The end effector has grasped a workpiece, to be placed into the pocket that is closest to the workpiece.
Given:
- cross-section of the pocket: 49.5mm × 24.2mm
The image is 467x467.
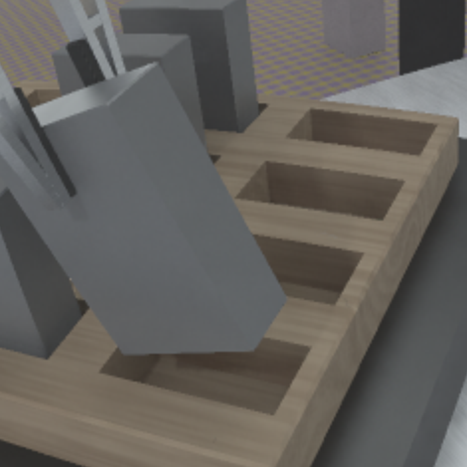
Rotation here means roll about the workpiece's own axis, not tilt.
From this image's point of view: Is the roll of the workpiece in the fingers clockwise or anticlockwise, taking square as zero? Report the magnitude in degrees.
4 degrees anticlockwise

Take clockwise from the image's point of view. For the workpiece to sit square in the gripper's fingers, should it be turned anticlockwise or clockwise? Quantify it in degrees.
4 degrees clockwise

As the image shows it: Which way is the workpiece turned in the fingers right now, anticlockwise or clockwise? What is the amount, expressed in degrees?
4 degrees anticlockwise
